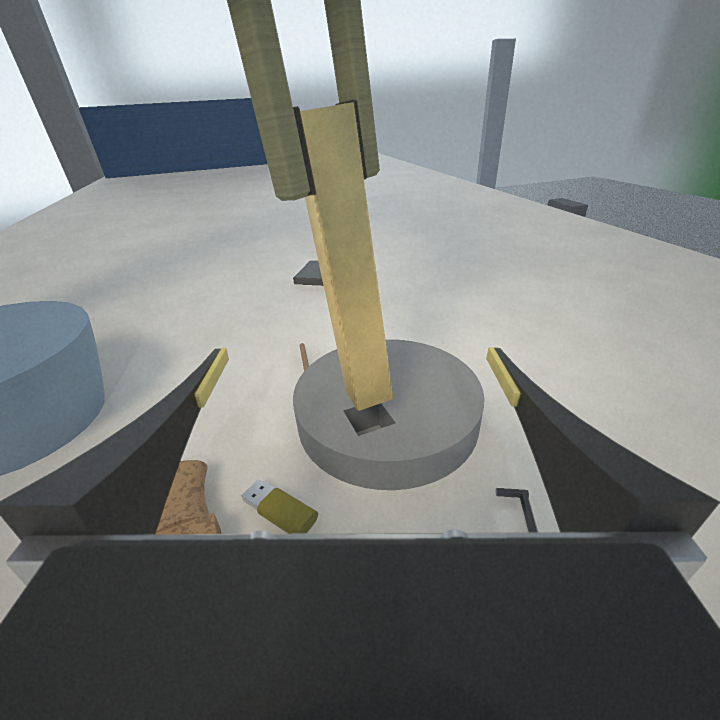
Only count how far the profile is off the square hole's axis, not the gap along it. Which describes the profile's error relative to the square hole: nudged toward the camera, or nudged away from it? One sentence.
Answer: It's nudged away from the camera.
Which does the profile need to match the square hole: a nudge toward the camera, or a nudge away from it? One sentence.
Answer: It needs a nudge toward the camera.
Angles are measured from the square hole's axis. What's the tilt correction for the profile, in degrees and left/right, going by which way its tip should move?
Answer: 6° left
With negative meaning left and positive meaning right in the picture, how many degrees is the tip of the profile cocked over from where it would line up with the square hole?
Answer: 6°
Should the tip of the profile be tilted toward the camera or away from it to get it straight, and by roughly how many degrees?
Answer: Away from the camera, 3°
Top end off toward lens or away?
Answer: away
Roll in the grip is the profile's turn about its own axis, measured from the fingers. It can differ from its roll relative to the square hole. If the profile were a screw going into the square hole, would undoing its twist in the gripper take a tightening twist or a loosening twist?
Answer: It would take a loosening twist of 29 degrees.
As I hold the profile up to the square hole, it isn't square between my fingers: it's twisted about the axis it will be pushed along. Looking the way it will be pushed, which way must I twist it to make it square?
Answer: Counterclockwise
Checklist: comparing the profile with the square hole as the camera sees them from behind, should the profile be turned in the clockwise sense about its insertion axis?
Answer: No
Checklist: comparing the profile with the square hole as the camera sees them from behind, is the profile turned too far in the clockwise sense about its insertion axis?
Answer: Yes
